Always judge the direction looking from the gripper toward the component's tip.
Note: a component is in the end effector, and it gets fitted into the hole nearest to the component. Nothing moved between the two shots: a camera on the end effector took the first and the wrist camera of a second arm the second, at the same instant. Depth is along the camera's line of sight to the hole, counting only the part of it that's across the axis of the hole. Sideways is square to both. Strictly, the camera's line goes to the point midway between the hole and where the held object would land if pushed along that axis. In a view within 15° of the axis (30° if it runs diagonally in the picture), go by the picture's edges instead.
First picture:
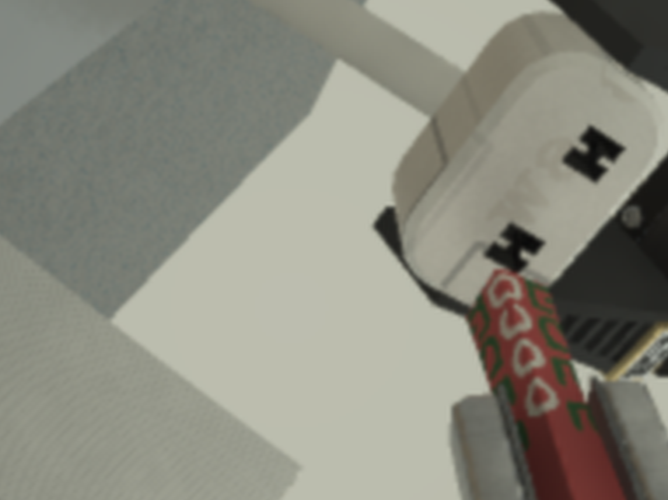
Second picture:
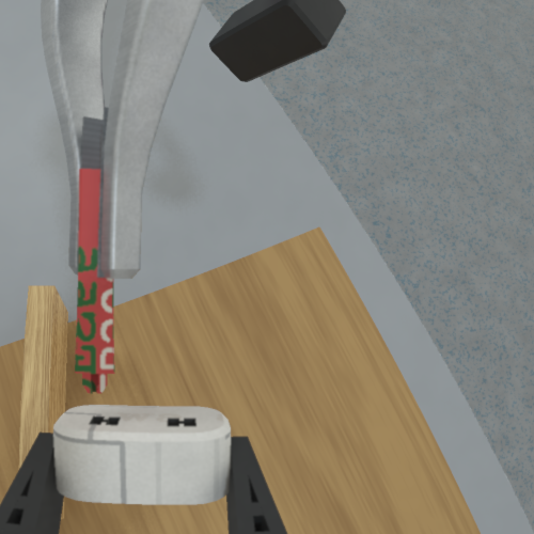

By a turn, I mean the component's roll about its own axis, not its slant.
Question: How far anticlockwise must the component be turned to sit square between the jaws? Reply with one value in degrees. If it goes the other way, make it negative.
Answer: 29

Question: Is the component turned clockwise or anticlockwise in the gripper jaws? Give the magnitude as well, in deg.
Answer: 29° clockwise
